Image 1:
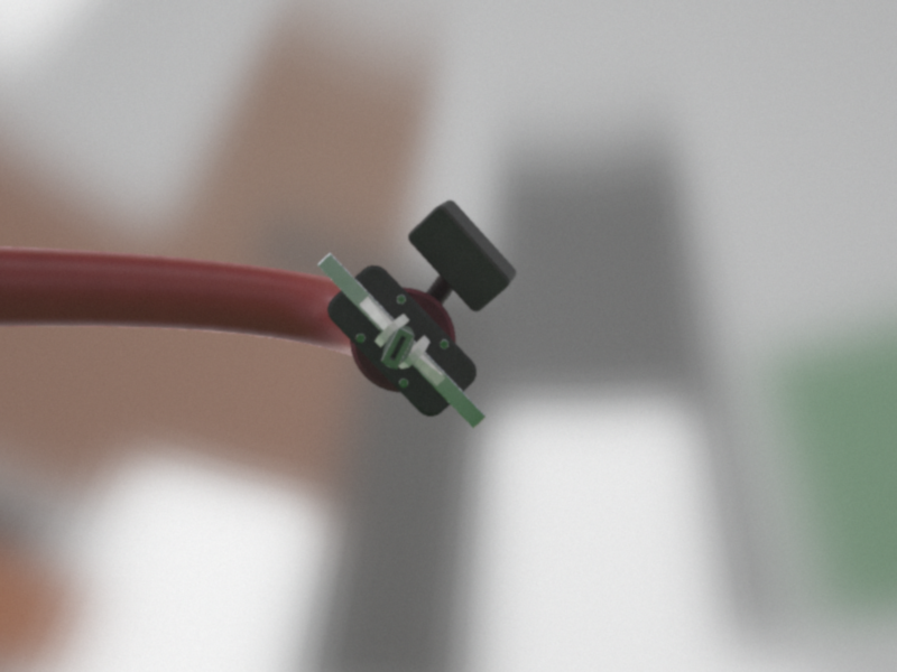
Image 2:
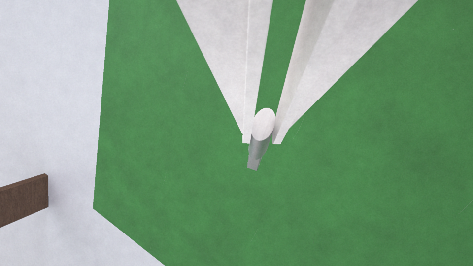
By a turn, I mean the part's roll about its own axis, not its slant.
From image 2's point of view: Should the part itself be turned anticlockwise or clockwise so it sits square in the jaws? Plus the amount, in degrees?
Anticlockwise, 19°

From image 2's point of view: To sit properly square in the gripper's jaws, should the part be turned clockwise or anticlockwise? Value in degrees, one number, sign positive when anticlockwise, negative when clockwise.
+19

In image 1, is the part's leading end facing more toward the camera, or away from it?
Toward

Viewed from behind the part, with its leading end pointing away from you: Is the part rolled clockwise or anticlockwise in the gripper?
Clockwise

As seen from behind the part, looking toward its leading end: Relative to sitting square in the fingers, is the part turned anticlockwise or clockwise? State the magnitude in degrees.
Clockwise, 19°
